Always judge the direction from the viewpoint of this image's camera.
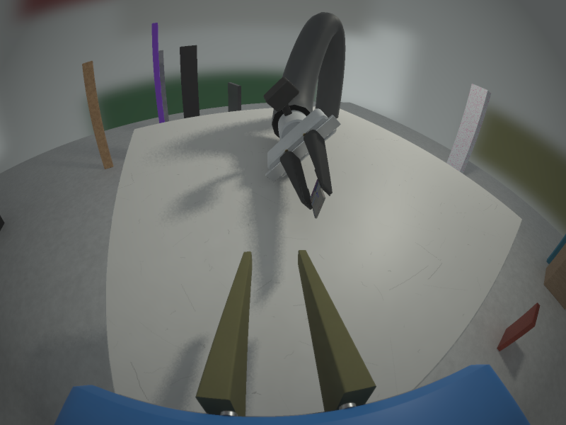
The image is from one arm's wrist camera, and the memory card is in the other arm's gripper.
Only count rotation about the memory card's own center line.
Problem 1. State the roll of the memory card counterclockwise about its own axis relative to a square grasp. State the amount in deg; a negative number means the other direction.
+31.6
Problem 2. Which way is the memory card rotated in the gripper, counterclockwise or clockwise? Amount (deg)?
31.6 deg counterclockwise
